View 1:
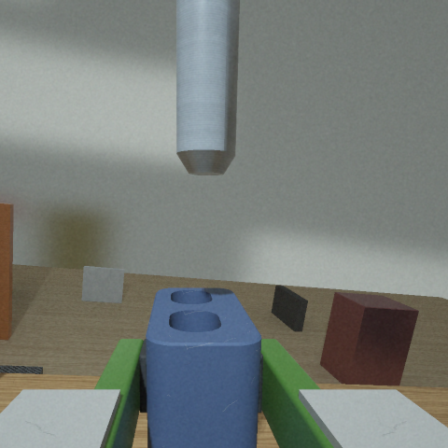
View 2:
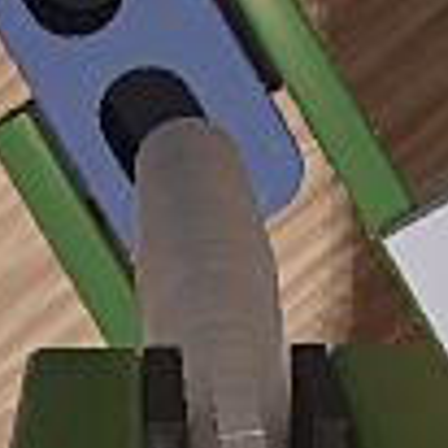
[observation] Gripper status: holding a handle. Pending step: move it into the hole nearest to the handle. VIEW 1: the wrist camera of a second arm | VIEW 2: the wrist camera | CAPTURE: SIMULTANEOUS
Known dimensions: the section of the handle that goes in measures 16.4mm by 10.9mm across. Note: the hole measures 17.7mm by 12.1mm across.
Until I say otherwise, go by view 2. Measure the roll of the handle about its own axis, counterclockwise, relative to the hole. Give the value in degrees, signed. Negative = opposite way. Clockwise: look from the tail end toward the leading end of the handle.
-23
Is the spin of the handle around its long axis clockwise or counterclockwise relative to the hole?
Clockwise
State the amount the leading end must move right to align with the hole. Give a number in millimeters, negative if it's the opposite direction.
-2.6
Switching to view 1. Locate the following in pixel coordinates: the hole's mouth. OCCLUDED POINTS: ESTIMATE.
(194, 320)
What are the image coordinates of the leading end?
(206, 173)
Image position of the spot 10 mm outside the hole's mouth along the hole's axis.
(194, 278)
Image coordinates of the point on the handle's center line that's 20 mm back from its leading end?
(207, 74)
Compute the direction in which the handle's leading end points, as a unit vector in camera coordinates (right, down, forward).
[0.00, 0.98, 0.19]
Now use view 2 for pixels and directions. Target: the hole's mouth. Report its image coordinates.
(160, 135)
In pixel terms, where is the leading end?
(190, 189)
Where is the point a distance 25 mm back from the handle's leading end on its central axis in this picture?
(199, 245)
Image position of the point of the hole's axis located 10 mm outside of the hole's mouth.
(161, 150)
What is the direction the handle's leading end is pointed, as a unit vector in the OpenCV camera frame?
[-0.01, -0.14, 0.99]
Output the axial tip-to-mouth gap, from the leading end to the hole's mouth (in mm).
33.5
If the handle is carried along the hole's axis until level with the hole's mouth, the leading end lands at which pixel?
(181, 135)
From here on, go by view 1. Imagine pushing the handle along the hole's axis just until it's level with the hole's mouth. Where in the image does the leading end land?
(204, 321)
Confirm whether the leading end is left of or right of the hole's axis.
Right
